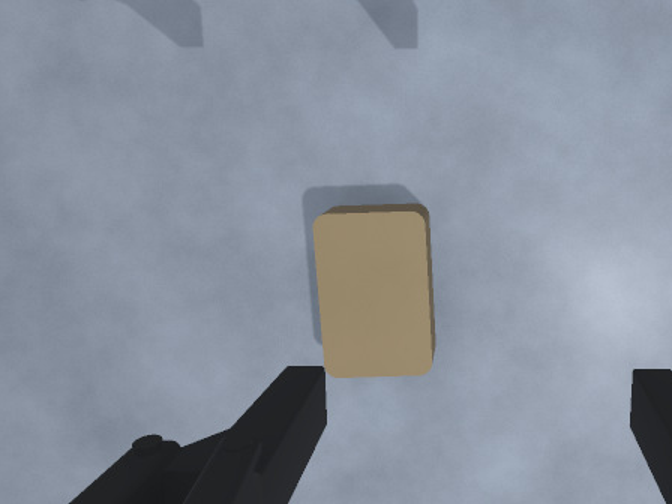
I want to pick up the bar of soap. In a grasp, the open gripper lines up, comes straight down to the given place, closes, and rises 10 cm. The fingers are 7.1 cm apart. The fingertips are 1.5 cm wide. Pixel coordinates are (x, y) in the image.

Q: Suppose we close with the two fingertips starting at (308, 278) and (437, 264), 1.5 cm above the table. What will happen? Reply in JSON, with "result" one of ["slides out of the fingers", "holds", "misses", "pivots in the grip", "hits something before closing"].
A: {"result": "holds"}
